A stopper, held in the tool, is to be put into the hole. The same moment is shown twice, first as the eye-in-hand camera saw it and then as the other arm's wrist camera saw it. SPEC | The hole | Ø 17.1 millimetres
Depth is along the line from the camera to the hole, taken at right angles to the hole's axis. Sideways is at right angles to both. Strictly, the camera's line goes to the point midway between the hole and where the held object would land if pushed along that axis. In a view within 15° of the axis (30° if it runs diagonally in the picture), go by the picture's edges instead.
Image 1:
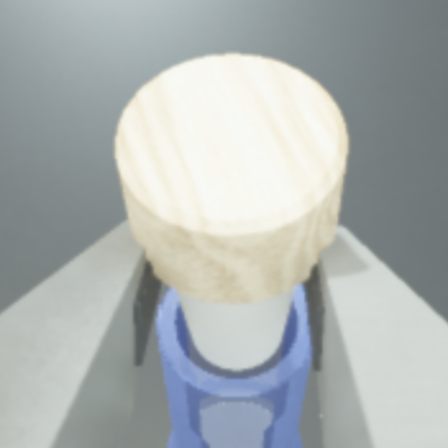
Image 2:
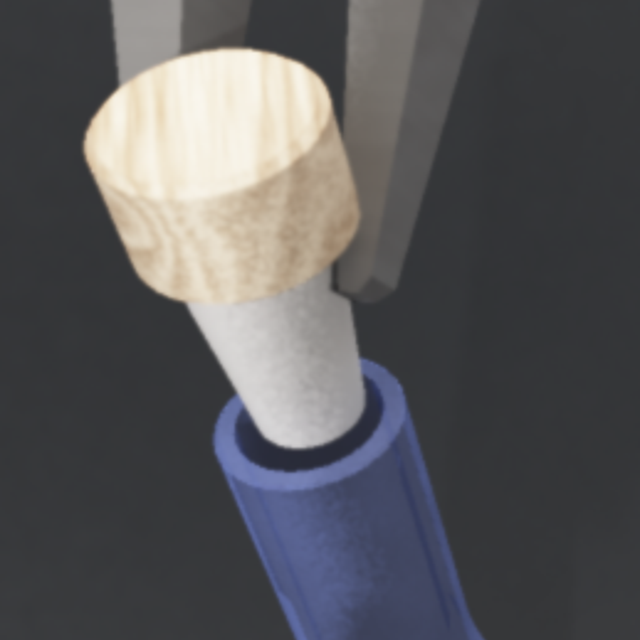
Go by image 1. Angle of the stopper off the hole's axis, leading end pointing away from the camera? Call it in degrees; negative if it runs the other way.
-2.1
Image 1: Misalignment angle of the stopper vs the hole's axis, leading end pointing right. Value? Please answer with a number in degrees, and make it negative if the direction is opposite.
1.1
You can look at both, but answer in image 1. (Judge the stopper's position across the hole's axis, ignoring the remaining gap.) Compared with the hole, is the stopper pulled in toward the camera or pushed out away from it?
Pulled in
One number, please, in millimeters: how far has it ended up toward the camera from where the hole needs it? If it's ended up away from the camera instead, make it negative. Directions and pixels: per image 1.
+1.2 mm
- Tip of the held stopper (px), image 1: (237, 328)
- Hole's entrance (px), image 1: (236, 321)
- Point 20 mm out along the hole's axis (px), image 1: (237, 247)
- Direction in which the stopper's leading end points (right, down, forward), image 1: [0.00, 0.56, 0.83]
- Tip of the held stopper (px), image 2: (310, 407)
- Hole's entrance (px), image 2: (309, 417)
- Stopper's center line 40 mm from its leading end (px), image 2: (210, 126)
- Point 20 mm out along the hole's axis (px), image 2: (261, 285)
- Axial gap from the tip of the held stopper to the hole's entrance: 0.4 mm
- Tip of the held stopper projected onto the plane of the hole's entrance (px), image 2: (311, 409)
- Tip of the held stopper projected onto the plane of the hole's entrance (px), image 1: (237, 329)
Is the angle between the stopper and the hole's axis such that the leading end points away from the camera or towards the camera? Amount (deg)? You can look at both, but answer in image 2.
Away, 2.4°
